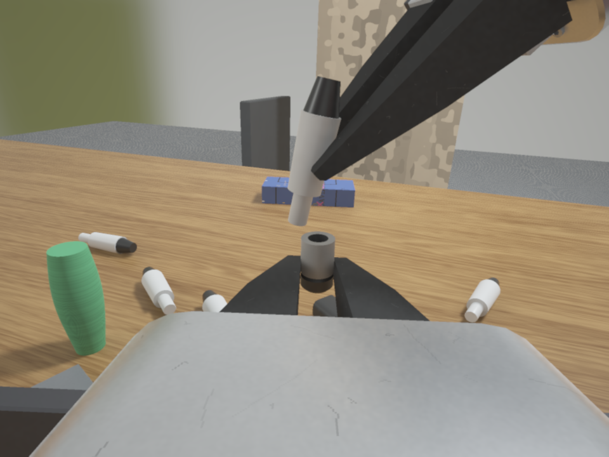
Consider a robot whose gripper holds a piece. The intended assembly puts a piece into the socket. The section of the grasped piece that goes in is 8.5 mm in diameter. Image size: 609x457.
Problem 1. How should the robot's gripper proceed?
Tilt the piece's rear end 11° left, pivoting on its tip. Move the piece 9.2 mm right and 8.2 mm toward the camera. Then guide it straight in.
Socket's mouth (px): [318, 238]
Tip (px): [297, 222]
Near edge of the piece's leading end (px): [296, 225]
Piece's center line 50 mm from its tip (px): [322, 106]
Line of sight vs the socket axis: 66°
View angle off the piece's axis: 68°
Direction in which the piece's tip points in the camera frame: [-0.21, 0.90, 0.39]
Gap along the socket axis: 3.8 mm
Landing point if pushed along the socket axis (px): [297, 230]
